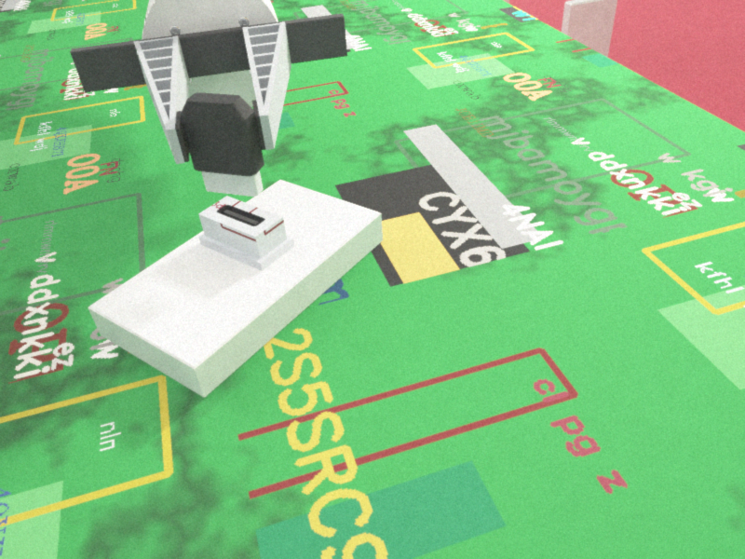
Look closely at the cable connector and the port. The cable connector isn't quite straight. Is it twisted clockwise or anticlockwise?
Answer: anticlockwise
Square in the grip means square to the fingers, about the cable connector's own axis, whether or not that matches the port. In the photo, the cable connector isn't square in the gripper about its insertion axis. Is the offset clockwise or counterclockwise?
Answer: Clockwise
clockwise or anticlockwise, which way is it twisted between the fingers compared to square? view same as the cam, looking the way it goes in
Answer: clockwise
